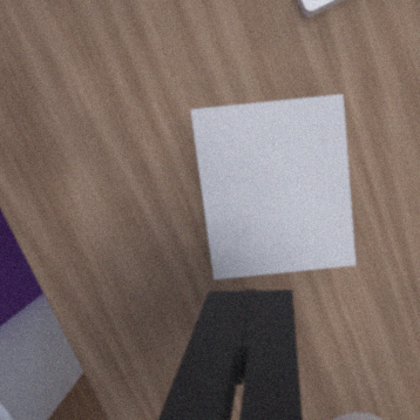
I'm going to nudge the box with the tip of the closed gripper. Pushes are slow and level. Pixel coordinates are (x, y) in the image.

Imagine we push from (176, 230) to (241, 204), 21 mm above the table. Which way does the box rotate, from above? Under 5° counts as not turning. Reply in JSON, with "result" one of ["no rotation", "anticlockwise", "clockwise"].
{"result": "no rotation"}
